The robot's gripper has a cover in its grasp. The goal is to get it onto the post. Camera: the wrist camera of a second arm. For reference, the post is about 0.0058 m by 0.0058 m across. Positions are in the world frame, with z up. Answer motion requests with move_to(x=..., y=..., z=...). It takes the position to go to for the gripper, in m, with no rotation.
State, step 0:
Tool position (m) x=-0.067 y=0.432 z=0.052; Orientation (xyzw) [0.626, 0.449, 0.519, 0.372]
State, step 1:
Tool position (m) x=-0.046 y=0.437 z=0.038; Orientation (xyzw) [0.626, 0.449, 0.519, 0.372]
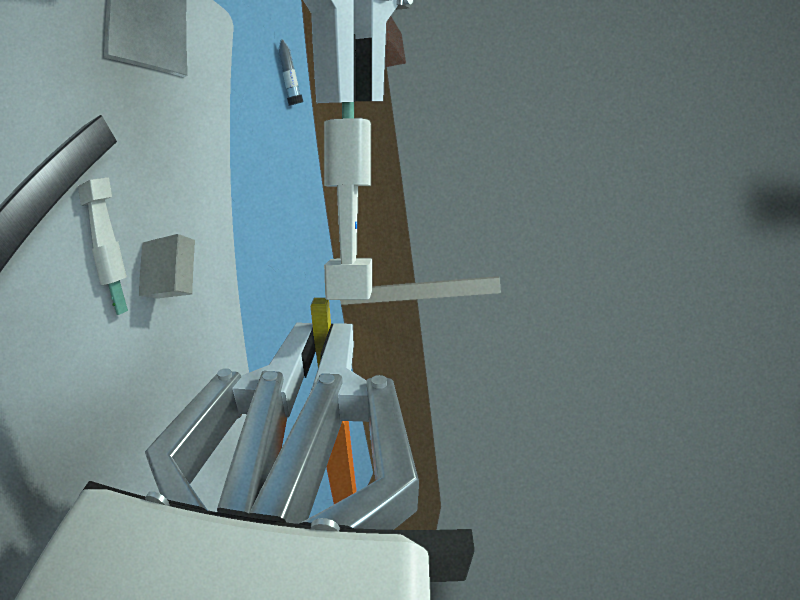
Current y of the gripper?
0.437
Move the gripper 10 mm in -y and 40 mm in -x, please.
move_to(x=-0.086, y=0.427, z=0.038)
